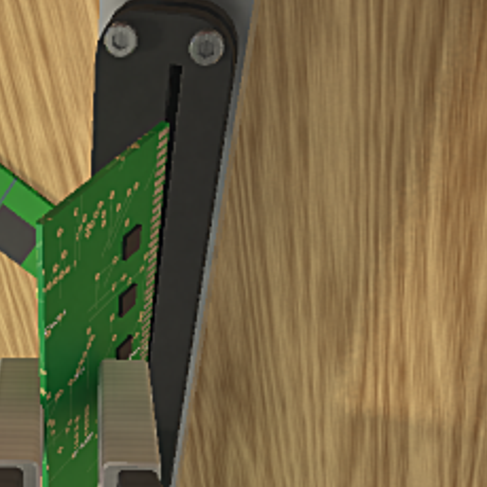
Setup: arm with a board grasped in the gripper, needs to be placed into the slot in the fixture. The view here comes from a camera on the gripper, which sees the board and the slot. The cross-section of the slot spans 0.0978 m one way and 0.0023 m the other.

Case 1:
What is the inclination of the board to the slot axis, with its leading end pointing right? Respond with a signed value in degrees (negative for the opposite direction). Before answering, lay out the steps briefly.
Leading end at (147, 323)
30 mm back along its center line: (75, 399)
If it were straight, that would be at (119, 411)
The difference has a component of 45.4 px left
At about 4.84 px/mm, that's 45.4 / 4.84 = 9.4 mm
Its back end leans asin(9.4 / 30) = 18° that way, so its leading end points right
=> 18

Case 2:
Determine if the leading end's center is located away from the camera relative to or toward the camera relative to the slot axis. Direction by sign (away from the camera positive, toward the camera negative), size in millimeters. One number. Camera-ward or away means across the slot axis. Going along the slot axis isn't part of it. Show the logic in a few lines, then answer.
Leading end at (147, 323), slot at (154, 270)
Gap along the axis ≈ 16.4 mm
Pushed straight in, it lands at (160, 282)
Its miss has a component of 10.2 px away from the camera
Scale that way ≈ 3.44 px/mm
Offset = 10.2 / 3.44 = 3.0 mm
=> 3.0

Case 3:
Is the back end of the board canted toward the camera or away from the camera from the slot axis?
away

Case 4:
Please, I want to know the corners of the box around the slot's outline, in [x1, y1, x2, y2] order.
[136, 74, 181, 410]

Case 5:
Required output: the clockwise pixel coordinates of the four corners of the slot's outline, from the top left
(169, 74), (181, 75), (144, 410), (136, 409)
